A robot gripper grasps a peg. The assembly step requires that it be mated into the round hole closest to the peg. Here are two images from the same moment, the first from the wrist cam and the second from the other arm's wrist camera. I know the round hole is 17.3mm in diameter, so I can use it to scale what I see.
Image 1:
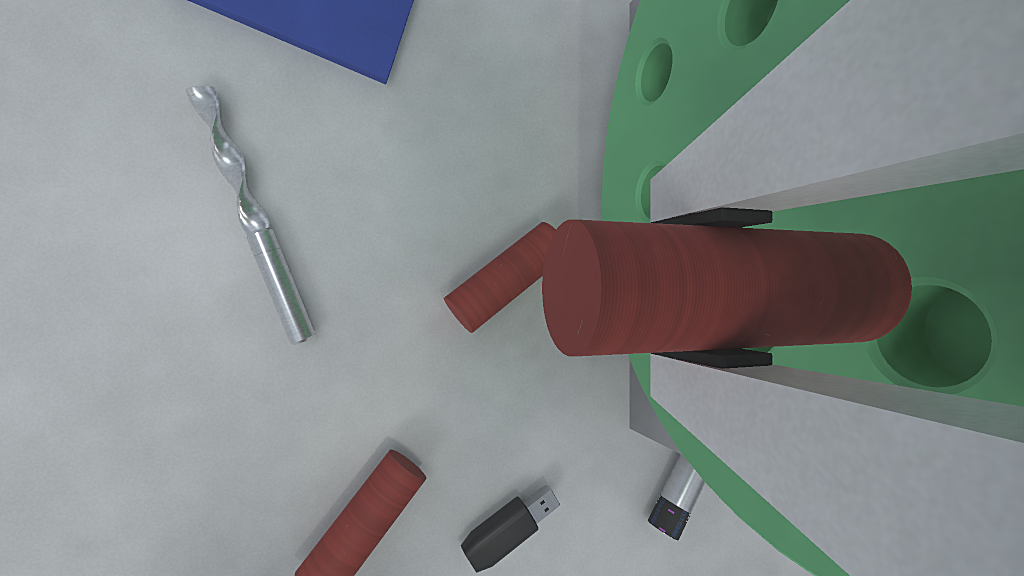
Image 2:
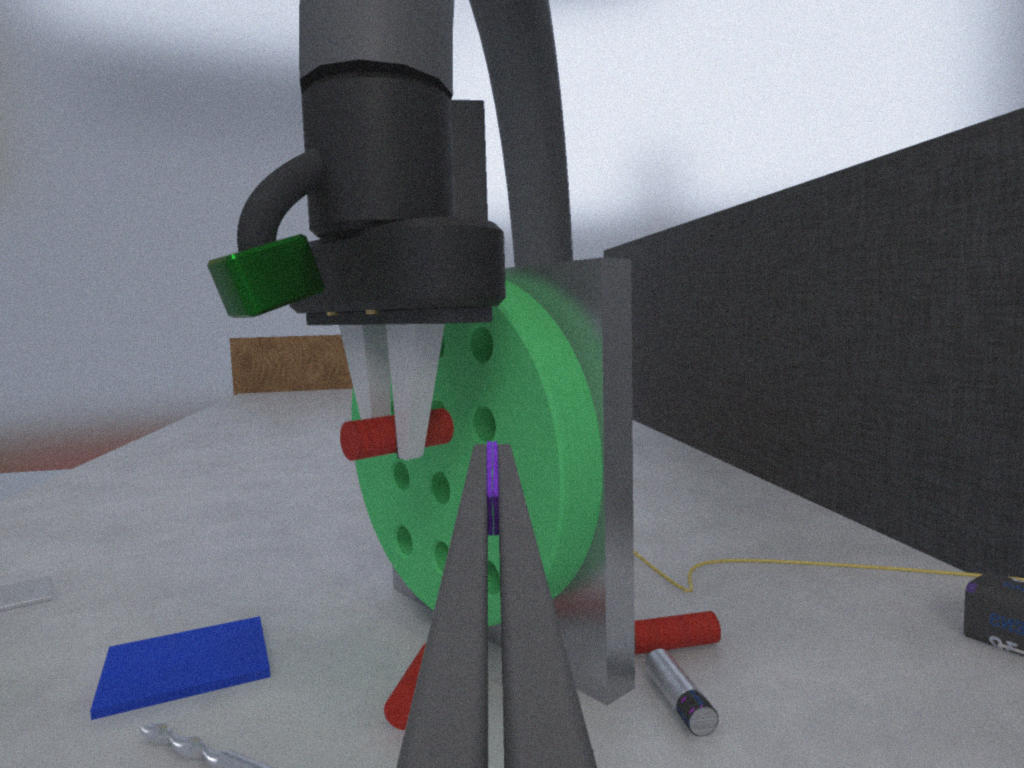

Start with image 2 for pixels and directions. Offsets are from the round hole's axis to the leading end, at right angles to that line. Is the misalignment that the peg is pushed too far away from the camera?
Yes

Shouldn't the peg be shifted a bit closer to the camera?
Yes

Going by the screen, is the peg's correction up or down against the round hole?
The correction is down on the screen.

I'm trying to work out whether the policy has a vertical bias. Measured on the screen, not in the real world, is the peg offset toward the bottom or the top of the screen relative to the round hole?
Top

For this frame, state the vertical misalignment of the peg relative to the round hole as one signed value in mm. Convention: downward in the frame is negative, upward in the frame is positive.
+2 mm
